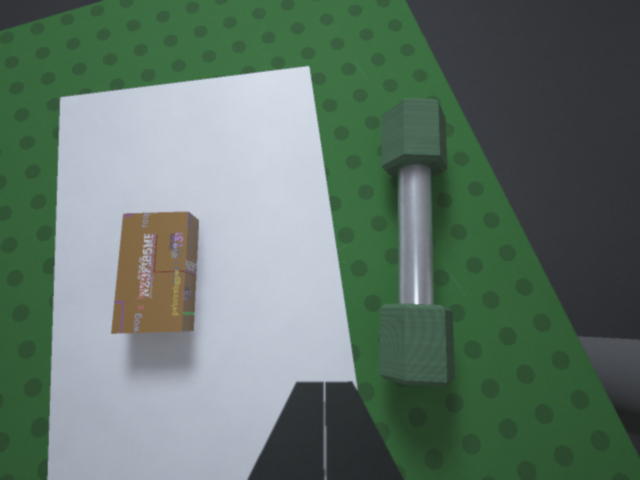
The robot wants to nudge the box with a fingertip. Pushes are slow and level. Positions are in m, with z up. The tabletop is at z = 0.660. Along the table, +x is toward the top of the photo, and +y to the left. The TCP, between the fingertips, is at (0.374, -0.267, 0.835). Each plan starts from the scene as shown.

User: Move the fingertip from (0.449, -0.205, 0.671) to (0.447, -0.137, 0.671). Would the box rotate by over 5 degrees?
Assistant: Yes.

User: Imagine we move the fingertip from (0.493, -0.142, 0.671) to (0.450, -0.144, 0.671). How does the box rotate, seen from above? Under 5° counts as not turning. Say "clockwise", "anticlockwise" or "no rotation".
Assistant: no rotation

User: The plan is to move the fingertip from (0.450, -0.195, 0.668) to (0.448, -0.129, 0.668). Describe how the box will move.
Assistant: It slides, and turns counterclockwise by about 35° (seen from above).

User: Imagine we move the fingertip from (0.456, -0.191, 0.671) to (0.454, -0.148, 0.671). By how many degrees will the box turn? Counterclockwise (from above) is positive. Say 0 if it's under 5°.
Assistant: 26

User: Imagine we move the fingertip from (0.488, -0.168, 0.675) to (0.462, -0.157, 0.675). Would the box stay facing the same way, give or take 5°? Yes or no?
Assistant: Yes

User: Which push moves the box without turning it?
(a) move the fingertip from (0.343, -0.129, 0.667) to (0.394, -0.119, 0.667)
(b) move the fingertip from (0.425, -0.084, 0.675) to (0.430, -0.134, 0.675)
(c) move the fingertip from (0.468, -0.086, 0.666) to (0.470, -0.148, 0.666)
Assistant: (b)

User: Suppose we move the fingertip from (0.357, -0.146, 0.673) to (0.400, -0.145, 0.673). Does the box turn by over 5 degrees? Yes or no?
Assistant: No

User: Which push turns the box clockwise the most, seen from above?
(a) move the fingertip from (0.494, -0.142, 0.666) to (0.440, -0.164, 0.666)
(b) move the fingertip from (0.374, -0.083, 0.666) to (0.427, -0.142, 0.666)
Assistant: (a)

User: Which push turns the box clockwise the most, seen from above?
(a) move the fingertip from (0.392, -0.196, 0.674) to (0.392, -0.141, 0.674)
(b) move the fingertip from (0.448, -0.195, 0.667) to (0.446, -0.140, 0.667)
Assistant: (a)
